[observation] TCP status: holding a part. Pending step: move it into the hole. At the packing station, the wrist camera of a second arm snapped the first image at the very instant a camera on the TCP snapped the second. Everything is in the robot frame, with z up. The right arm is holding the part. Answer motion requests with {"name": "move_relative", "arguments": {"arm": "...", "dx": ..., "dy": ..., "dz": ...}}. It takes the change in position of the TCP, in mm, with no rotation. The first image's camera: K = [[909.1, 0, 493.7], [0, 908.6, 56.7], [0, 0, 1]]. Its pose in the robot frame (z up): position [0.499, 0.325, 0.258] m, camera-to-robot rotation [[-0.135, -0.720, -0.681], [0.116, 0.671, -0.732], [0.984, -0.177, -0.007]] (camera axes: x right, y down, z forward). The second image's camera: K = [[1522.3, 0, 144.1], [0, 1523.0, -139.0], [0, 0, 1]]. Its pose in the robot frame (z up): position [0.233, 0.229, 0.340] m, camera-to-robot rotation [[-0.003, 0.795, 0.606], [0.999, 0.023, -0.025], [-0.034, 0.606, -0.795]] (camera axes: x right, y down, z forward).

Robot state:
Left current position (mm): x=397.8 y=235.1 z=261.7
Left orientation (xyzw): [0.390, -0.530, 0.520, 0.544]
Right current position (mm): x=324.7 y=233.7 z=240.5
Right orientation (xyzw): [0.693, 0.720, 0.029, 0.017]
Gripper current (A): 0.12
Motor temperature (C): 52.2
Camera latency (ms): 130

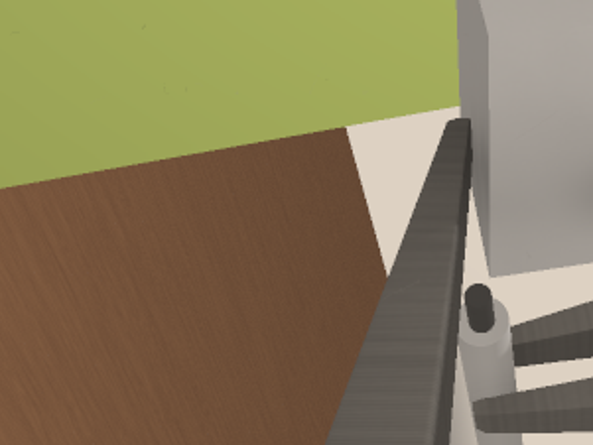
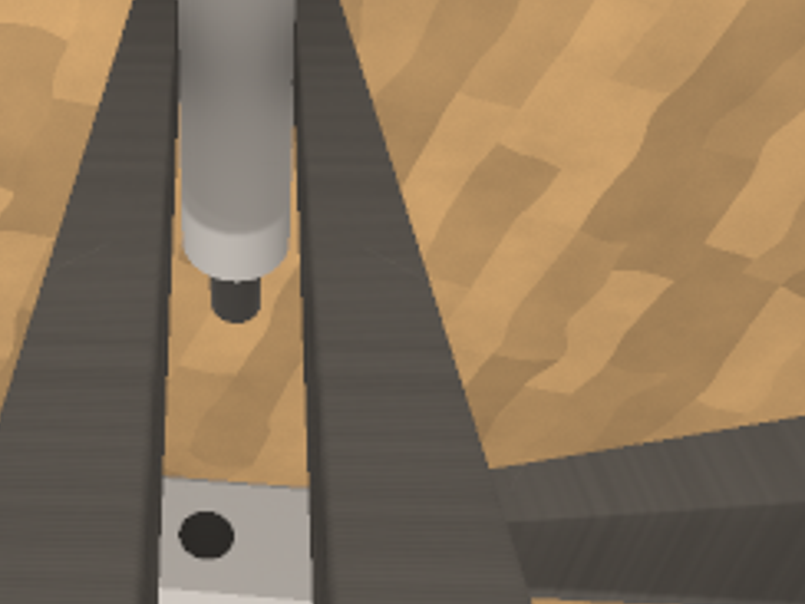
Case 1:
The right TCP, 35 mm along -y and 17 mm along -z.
{"name": "move_relative", "arguments": {"arm": "right", "dx": 0.0, "dy": -35.0, "dz": -17.0}}

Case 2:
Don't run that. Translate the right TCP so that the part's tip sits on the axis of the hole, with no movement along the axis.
{"name": "move_relative", "arguments": {"arm": "right", "dx": -1.1, "dy": -2.2, "dz": 7.8}}

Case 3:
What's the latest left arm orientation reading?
[0.390, -0.530, 0.520, 0.544]
